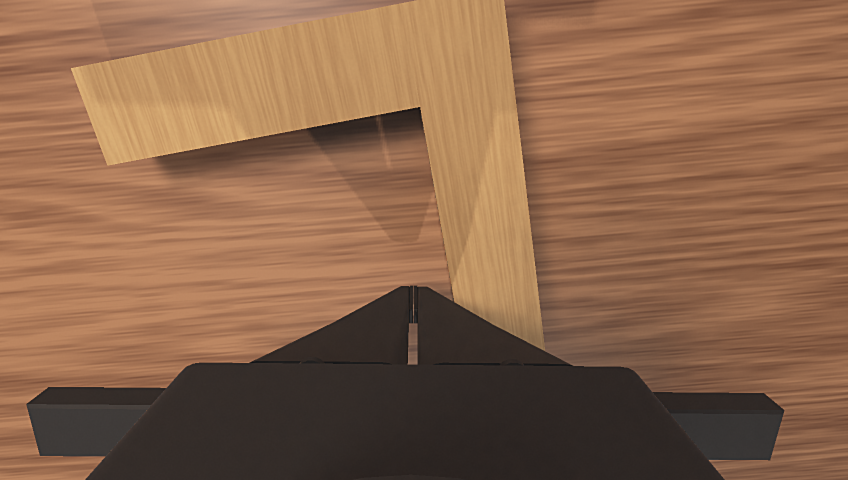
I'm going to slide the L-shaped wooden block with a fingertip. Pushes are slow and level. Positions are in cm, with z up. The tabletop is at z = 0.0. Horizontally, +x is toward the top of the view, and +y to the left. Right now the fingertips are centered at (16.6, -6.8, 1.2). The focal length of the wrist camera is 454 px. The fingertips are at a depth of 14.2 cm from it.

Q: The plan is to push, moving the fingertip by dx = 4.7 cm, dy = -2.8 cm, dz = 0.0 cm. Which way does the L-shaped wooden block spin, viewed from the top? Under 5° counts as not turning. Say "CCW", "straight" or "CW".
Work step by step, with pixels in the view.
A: The push goes from (413, 291) to (510, 138).
In the view, it goes mostly up.
The center of mass is at (405, 190).
The push's line passes right of the center of mass.
Pushing up, right of the center of mass, turns it counterclockwise.
Answer: CCW
